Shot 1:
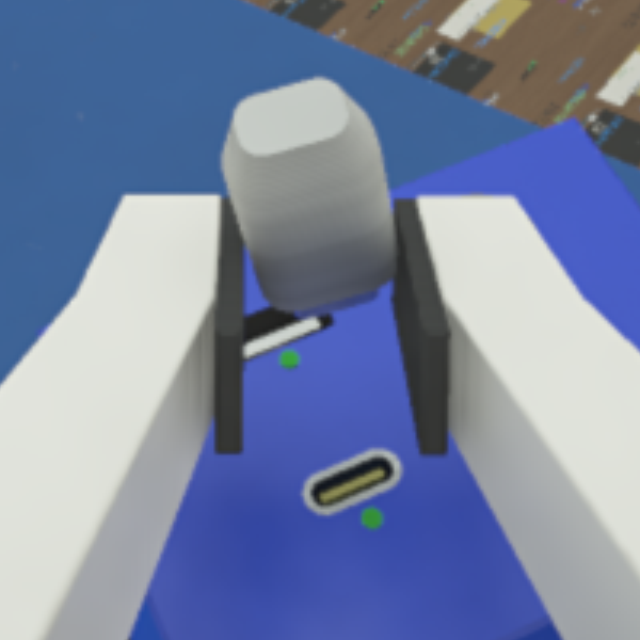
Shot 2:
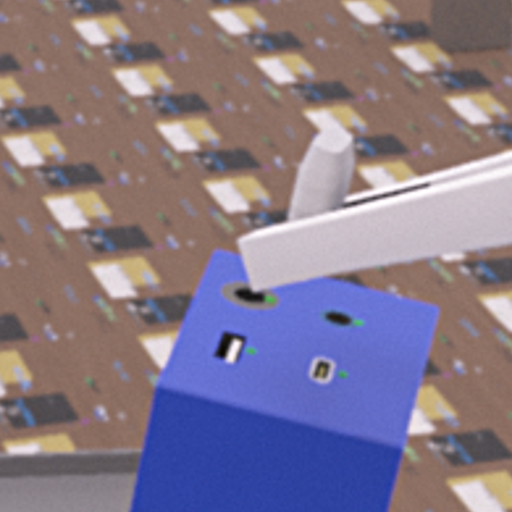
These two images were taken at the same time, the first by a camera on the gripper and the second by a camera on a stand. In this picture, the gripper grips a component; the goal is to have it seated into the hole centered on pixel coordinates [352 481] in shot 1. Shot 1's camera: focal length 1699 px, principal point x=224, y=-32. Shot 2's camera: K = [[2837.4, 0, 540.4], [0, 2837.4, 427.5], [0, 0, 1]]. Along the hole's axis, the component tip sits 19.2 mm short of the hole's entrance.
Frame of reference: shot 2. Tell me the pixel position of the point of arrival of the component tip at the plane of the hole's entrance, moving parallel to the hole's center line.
x=283, y=354

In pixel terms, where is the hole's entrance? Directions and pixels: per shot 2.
x=321, y=370

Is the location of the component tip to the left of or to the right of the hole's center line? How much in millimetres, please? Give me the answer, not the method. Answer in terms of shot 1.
left, 1.4 mm

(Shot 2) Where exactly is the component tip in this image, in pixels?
x=303, y=270

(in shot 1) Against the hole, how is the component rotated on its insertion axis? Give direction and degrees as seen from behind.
Clockwise 12°

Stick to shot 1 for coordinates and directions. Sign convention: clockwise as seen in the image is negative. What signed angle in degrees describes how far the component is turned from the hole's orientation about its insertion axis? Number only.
-12

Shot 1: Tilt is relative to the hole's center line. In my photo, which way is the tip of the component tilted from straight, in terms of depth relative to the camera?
Away from the camera

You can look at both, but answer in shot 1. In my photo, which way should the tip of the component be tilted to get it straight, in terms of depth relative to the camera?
Toward the camera

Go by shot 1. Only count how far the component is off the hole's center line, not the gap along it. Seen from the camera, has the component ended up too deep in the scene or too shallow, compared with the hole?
Too deep

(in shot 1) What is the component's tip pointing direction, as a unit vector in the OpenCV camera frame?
[0.17, 0.63, 0.76]

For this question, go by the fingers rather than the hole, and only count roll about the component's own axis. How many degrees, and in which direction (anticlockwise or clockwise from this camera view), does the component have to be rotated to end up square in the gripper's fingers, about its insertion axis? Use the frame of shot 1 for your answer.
13°, clockwise

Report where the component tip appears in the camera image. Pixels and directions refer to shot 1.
x=336, y=300

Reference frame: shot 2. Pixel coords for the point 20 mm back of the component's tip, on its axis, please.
x=322, y=185

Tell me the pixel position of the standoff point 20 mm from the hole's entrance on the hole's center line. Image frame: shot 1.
x=352, y=378

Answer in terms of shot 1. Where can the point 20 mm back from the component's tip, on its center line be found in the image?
x=307, y=186

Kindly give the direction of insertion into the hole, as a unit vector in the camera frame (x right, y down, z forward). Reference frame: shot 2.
[-0.24, 0.86, 0.46]

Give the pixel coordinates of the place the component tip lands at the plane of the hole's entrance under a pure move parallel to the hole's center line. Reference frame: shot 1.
x=337, y=401

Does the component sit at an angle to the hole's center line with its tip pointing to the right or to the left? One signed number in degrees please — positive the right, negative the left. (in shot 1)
7

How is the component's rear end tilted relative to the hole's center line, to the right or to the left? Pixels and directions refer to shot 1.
left

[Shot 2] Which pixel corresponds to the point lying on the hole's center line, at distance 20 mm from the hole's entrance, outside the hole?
x=343, y=282
